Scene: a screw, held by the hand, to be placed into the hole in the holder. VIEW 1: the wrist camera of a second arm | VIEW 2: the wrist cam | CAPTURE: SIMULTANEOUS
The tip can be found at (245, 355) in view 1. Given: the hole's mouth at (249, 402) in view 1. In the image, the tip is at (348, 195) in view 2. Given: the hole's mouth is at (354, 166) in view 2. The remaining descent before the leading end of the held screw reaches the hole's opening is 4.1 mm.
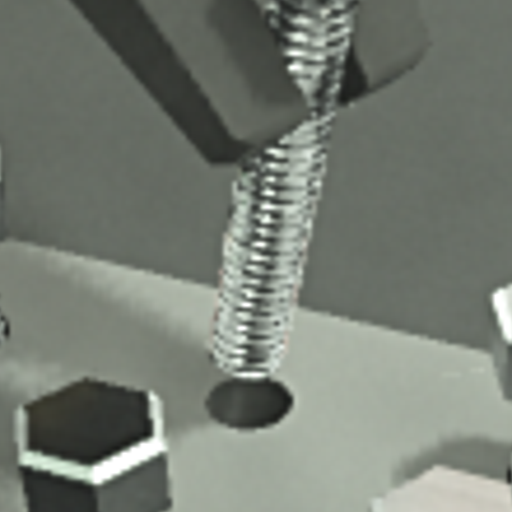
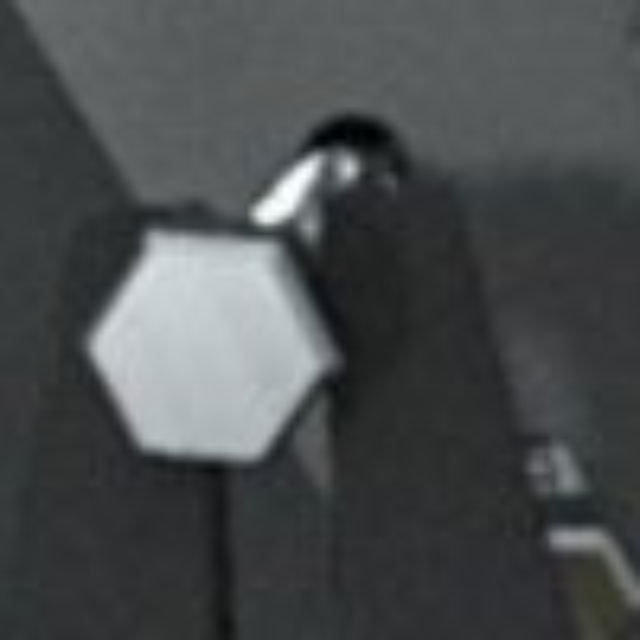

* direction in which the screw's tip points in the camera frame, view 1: [-0.22, 0.62, 0.75]

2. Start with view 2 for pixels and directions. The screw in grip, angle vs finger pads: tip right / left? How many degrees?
right, 7°
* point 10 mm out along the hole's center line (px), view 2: (350, 221)
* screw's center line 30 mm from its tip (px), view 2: (249, 306)
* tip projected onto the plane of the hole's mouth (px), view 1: (248, 397)
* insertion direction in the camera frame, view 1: [-0.02, 0.67, 0.74]

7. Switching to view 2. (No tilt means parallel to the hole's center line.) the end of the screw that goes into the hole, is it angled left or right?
right

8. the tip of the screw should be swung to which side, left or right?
left
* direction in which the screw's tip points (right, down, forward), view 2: [0.10, -0.26, 0.96]

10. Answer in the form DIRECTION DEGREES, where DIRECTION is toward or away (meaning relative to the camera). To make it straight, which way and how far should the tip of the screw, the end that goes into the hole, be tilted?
toward 9

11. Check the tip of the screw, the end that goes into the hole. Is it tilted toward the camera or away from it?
Away from it
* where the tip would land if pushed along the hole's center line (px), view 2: (350, 173)
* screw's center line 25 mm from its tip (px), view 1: (298, 73)
